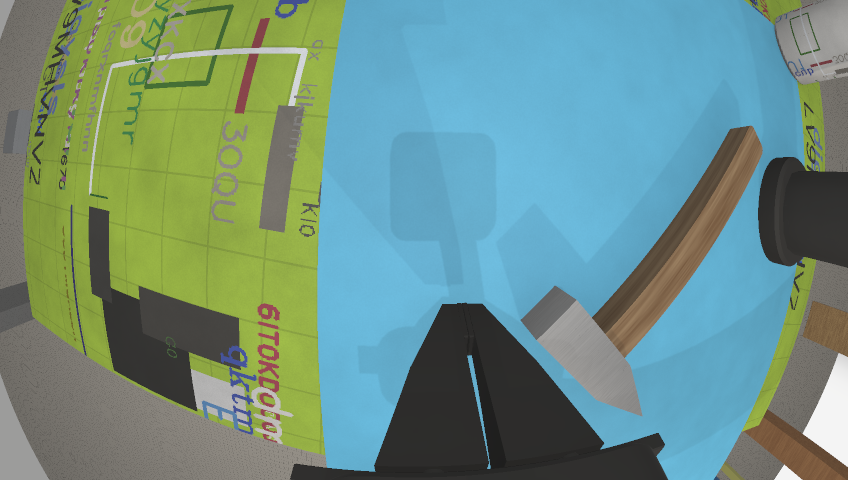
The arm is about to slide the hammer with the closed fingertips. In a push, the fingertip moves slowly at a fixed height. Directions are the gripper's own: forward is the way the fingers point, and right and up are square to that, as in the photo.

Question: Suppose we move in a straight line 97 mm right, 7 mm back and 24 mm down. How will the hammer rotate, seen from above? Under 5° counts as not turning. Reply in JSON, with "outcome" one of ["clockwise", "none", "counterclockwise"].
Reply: {"outcome": "none"}

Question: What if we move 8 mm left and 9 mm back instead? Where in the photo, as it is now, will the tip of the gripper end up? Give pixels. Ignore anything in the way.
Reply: [446, 324]

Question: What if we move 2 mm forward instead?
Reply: [460, 309]
